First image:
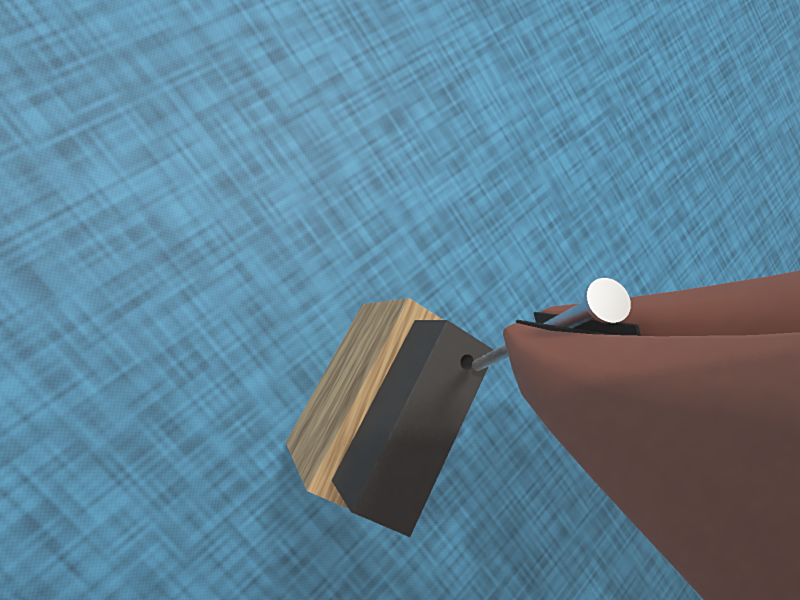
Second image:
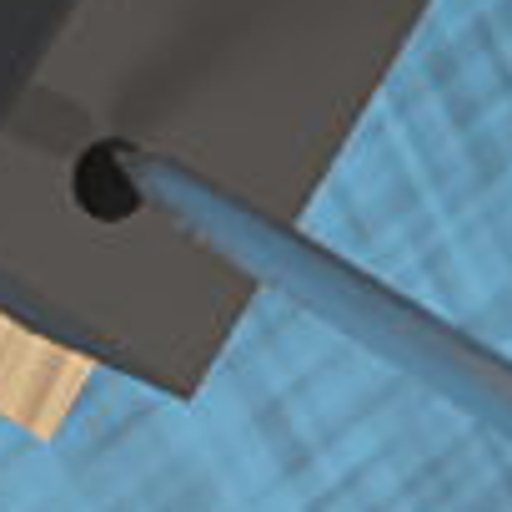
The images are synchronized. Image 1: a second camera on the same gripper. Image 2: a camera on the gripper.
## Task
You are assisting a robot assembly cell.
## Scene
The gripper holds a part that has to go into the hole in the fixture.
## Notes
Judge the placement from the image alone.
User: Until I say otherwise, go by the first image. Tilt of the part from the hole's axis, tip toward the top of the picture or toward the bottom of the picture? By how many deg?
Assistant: 12 deg down
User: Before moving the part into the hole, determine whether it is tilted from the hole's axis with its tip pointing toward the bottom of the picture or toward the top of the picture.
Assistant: Down
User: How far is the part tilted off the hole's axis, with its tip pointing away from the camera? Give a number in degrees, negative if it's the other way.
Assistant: 16
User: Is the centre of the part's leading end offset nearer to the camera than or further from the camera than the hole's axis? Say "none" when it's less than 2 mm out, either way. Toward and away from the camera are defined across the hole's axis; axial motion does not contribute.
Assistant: none
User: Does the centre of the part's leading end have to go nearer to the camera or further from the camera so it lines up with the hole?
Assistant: Nearer
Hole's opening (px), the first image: [467, 362]
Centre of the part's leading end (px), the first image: [472, 367]
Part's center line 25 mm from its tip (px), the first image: [501, 353]
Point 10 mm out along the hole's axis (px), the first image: [484, 365]
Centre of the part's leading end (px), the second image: [116, 154]
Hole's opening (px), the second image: [111, 179]
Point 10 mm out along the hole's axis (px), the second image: [187, 199]
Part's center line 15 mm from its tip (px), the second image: [277, 253]
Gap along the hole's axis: 1.9 mm
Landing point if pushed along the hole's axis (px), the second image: [103, 150]
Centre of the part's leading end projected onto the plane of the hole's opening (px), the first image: [469, 367]
